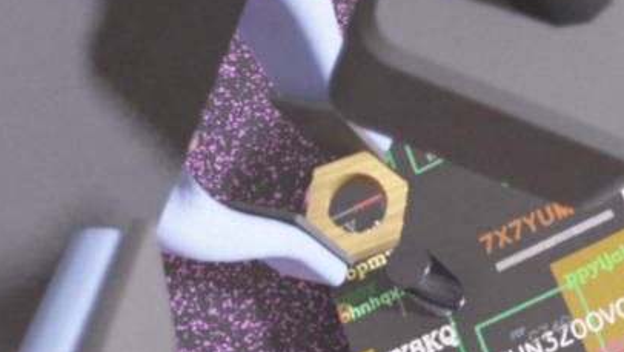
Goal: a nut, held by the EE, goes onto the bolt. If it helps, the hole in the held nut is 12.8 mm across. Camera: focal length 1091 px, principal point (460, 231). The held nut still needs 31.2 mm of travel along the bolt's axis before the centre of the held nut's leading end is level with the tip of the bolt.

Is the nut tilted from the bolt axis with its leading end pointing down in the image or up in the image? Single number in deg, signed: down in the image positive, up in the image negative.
-11
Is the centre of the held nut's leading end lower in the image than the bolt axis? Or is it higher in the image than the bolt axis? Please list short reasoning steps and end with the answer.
Leading end at (357, 213), bolt at (406, 263)
Gap along the axis ≈ 31.2 mm
Pushed straight on, it lands at (410, 260)
Its miss has a component of 3.3 px up in the image
Scale that way ≈ 3.95 px/mm
Offset = 3.3 / 3.95 = 0.8 mm
So: higher
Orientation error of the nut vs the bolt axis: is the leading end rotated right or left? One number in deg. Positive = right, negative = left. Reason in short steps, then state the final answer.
Leading end at (357, 213)
10 mm back along its center line: (356, 203)
If it were straight, that would be at (338, 195)
The difference has a component of 17.3 px right
At about 4.53 px/mm, that's 17.3 / 4.53 = 3.8 mm
Its tail end leans asin(3.8 / 10) = 22° that way, so its leading end points left
So: -22
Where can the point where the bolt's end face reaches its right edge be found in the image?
(429, 261)
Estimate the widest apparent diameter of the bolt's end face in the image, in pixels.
48
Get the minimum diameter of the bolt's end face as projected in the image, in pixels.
42
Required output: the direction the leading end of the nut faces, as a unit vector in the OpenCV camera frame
[-0.08, 0.19, 0.98]
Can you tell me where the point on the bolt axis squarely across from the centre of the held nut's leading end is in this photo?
(354, 217)
